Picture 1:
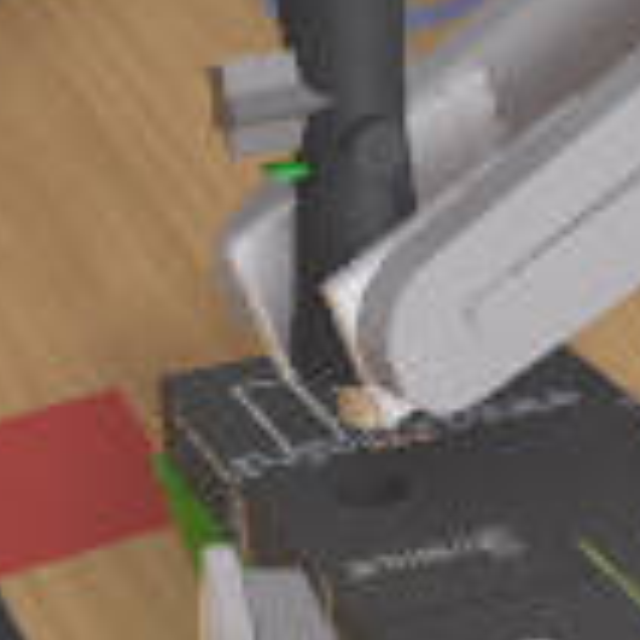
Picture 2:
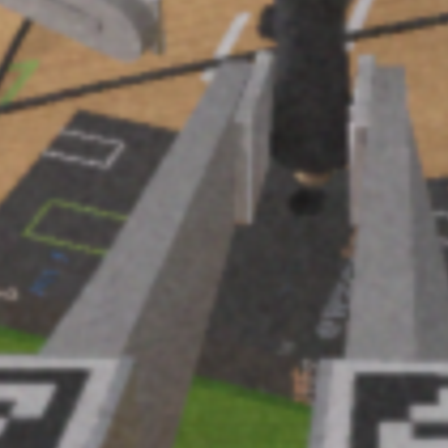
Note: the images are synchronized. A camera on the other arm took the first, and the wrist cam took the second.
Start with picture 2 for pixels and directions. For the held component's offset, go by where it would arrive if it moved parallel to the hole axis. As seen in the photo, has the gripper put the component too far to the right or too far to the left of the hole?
It has put it too far to the right.
